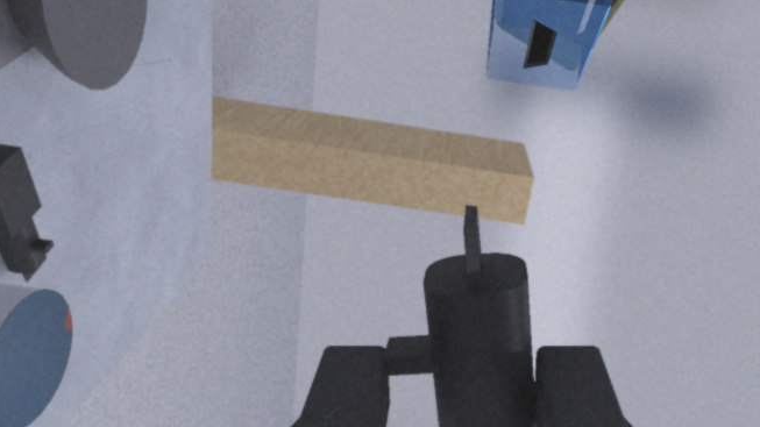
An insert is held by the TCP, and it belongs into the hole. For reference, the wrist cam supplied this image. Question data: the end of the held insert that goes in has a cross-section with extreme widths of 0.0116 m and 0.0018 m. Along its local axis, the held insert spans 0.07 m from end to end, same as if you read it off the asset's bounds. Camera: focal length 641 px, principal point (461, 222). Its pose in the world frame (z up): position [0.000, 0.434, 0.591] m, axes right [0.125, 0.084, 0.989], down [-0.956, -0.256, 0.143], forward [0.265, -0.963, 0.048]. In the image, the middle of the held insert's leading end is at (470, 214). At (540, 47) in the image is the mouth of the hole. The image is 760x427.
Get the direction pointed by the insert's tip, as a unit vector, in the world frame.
[0.82, 0.52, -0.23]

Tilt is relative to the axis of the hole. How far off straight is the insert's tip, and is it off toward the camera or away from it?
30.2°, toward the camera

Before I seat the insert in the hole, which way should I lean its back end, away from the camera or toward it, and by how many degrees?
Toward the camera, by 30.2 degrees.

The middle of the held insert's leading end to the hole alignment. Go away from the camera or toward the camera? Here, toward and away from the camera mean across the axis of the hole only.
toward

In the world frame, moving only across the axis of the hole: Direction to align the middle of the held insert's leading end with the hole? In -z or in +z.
+z

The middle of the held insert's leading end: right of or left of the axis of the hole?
left

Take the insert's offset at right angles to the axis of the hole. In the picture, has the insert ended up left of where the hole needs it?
Yes

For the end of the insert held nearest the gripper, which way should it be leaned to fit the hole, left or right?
left

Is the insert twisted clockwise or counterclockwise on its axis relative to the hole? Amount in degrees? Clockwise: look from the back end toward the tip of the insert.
counterclockwise, 1.1 degrees

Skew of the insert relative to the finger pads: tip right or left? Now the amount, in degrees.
left, 4.7 degrees

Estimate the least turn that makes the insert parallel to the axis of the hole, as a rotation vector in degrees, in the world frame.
[1, -15, -28]

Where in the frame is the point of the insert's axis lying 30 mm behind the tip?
(485, 400)

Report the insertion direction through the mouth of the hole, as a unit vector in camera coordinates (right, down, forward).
[0.15, -0.97, 0.21]

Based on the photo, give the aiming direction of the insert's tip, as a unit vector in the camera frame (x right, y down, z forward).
[-0.08, -0.95, -0.29]

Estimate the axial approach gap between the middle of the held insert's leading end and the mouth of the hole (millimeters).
26.6 mm

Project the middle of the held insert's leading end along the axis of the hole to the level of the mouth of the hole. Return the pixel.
(496, 44)
